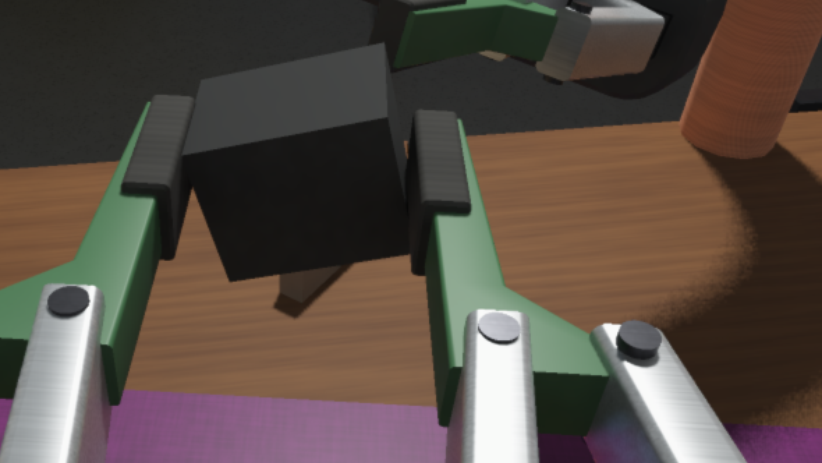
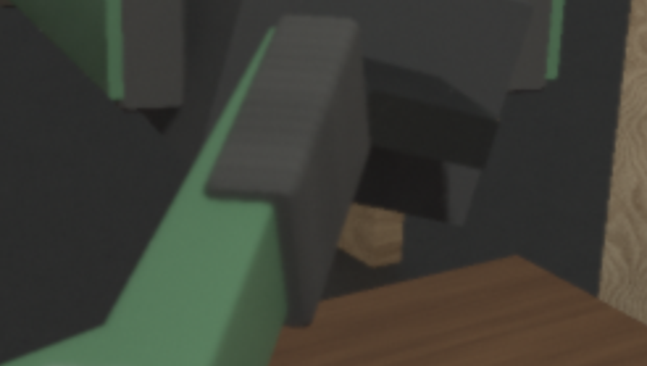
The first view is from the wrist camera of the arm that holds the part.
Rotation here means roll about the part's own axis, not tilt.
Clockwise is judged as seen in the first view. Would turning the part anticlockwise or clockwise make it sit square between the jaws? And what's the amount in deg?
clockwise, 16°

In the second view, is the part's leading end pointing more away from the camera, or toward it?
toward

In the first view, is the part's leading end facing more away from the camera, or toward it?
away
